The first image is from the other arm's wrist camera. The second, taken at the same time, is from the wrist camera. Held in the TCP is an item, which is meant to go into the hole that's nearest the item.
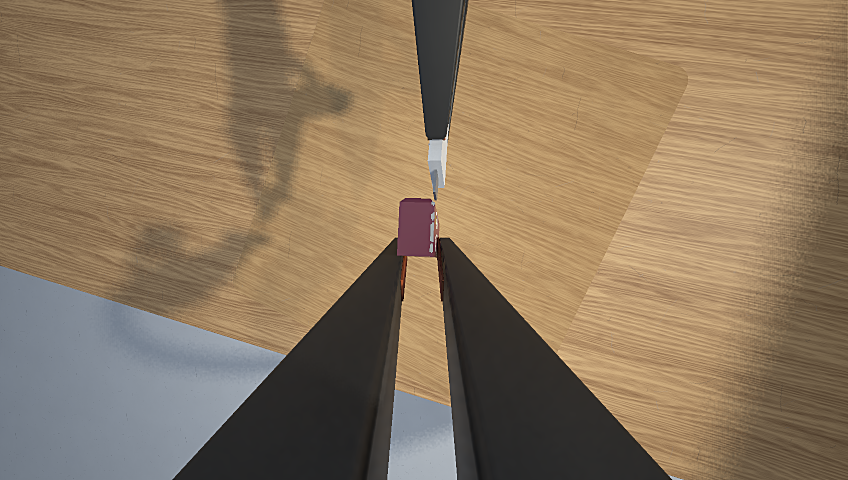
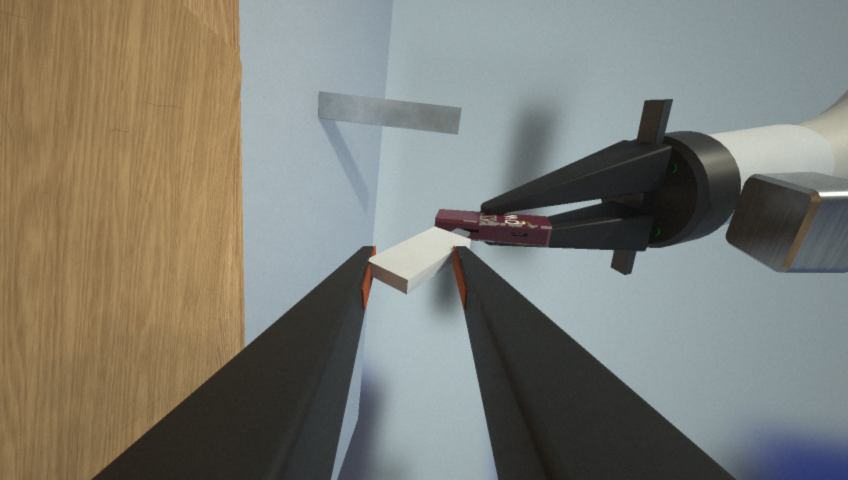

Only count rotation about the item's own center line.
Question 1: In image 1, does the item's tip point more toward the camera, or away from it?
Toward

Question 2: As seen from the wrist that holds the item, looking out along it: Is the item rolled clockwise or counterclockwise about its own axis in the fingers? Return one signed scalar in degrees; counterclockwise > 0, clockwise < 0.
-6
